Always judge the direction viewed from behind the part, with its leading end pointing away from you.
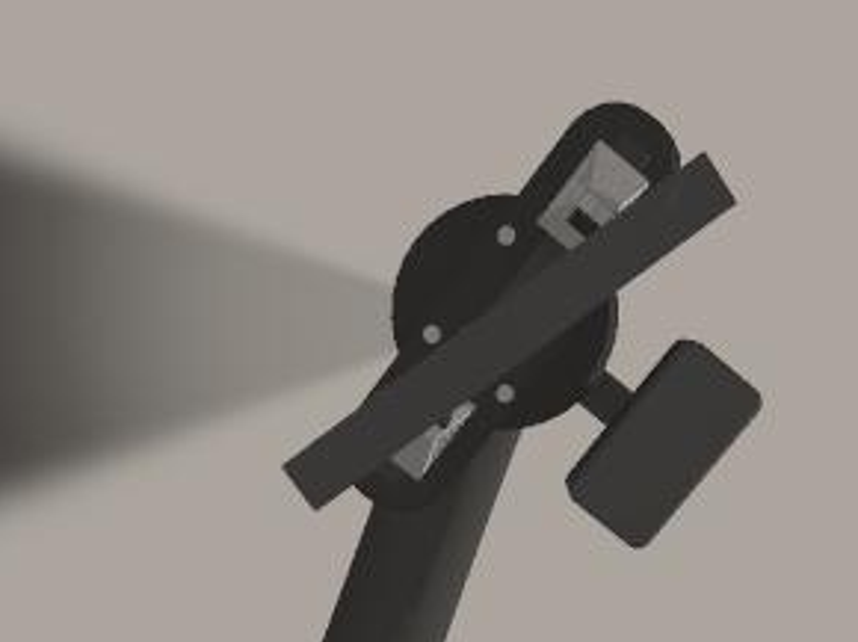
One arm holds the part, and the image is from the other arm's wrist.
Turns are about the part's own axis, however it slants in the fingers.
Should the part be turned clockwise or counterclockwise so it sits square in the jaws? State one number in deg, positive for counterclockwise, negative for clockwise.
-15.9
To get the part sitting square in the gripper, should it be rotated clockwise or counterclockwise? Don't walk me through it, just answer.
clockwise
